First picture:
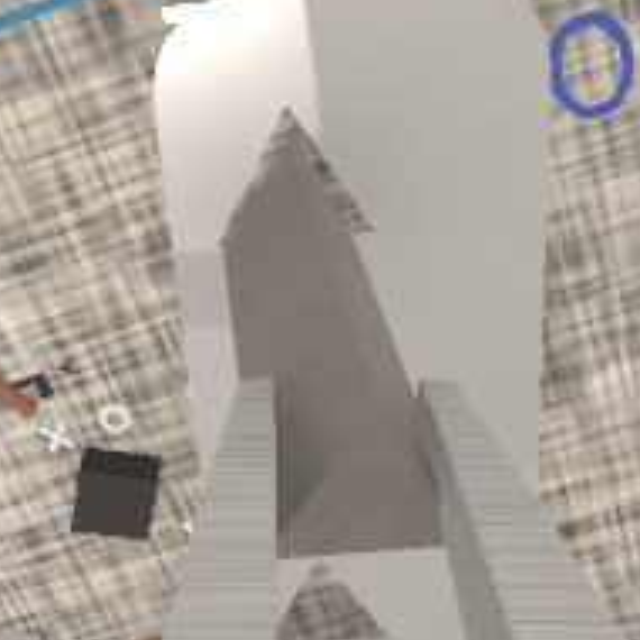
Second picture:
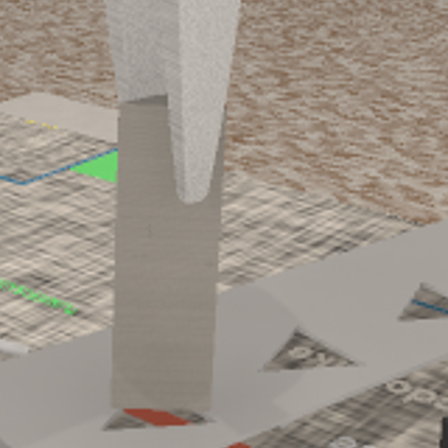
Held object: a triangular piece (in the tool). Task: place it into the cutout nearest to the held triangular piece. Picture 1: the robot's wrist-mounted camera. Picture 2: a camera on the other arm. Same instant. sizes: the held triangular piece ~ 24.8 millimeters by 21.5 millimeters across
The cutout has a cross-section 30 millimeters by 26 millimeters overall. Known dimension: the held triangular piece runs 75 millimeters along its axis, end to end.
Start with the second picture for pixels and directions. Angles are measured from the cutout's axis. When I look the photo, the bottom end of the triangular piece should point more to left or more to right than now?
right
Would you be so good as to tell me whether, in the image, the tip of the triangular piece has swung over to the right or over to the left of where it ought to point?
It has swung 4° over to the left.
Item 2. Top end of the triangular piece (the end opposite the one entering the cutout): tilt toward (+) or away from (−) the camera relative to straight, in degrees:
-7°
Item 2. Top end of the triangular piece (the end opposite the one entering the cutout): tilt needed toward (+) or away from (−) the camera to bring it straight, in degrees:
7°
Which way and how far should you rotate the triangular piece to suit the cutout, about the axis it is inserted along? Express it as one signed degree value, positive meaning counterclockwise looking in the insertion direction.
+5°
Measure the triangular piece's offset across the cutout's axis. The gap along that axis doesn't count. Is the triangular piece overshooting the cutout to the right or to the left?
right
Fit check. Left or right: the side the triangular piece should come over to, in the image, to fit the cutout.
Left
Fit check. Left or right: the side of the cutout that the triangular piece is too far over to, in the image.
Right
